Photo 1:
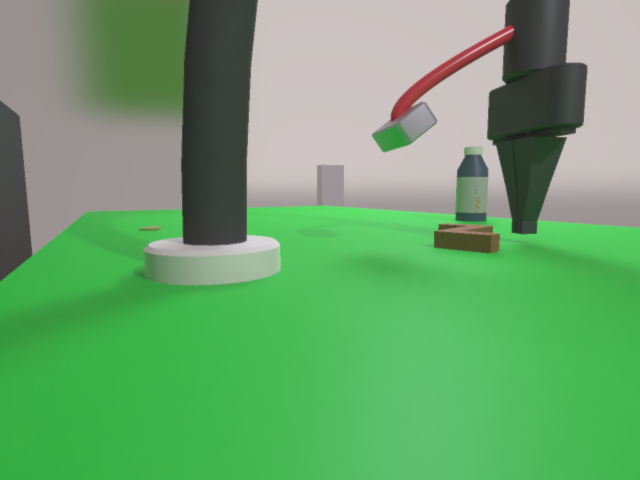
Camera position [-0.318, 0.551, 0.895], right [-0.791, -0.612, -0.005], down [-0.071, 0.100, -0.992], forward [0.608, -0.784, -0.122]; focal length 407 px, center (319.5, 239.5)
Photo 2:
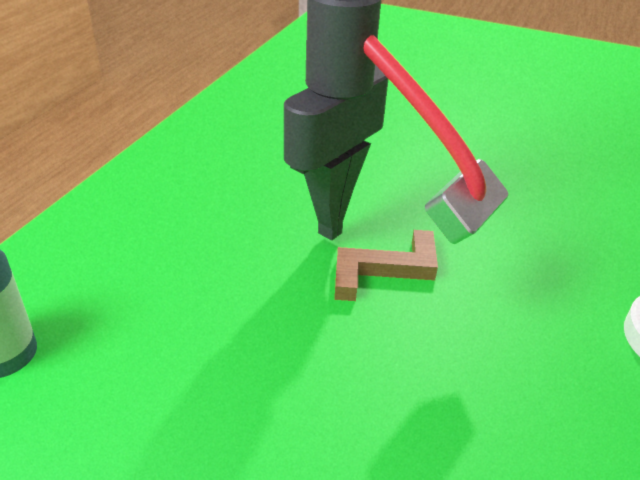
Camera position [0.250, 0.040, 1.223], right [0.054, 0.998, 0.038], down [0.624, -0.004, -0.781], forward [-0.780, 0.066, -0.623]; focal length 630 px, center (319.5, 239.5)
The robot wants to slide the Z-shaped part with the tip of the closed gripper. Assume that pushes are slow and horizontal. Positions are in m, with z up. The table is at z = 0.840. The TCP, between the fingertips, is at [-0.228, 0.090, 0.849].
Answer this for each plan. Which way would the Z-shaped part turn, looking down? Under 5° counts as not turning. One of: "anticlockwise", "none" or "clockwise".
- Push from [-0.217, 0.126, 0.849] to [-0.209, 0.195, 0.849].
clockwise
